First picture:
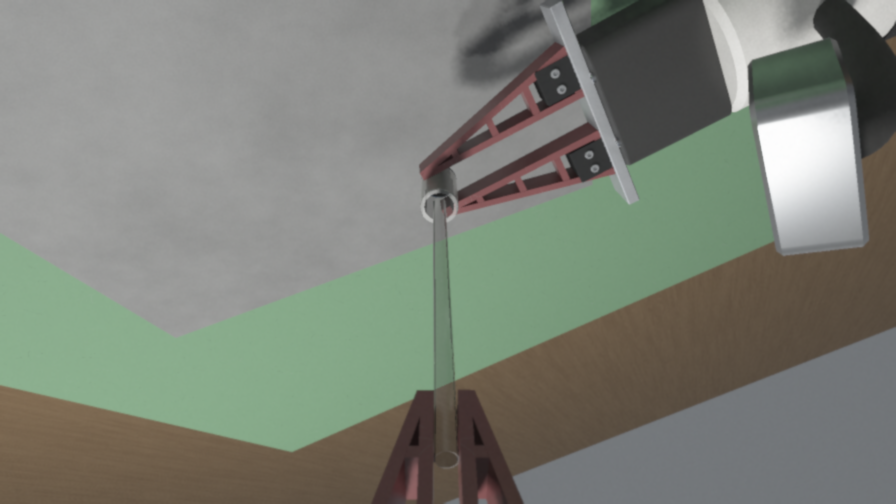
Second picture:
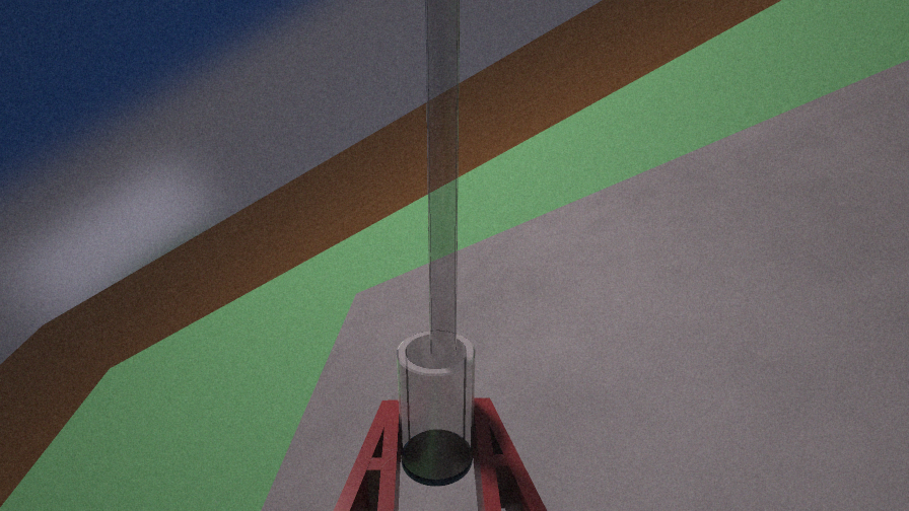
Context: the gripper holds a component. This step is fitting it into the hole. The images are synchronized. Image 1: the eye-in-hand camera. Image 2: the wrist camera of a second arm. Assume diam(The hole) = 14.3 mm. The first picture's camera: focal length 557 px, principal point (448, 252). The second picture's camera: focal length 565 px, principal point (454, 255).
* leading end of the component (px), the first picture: (439, 203)
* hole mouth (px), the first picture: (439, 206)
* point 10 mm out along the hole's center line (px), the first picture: (439, 216)
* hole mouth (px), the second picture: (435, 350)
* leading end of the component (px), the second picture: (443, 352)
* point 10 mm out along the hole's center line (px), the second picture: (435, 313)
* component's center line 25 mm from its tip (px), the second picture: (442, 255)
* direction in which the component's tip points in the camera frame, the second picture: [-0.01, 0.90, 0.43]
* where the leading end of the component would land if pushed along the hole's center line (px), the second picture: (443, 352)
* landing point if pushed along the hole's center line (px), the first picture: (439, 203)
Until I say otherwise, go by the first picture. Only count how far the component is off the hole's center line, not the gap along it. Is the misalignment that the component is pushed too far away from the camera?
No
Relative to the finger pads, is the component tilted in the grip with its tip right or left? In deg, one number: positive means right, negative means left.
-1
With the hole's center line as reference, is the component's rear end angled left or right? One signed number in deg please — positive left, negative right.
0
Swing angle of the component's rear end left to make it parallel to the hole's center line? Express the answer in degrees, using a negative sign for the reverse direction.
0
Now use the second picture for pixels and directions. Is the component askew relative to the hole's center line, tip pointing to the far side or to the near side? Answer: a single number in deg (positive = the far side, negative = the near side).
0
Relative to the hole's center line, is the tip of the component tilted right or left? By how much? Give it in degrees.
0°
